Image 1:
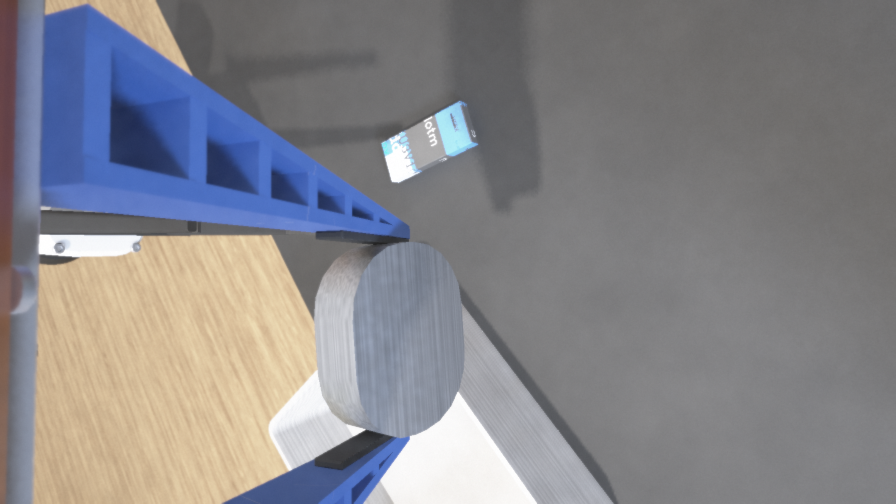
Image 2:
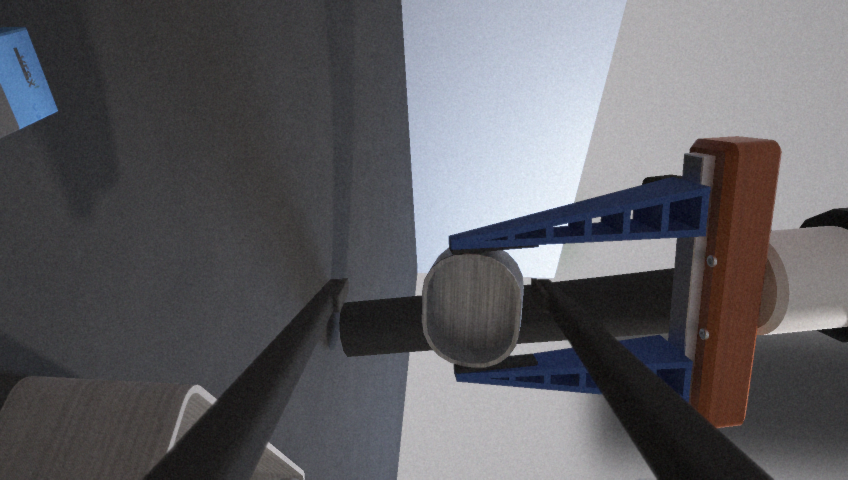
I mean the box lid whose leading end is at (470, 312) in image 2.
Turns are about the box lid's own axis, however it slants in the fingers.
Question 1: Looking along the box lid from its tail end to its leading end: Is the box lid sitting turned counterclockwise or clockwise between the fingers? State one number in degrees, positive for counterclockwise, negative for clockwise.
4
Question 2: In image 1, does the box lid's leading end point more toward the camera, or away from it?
away
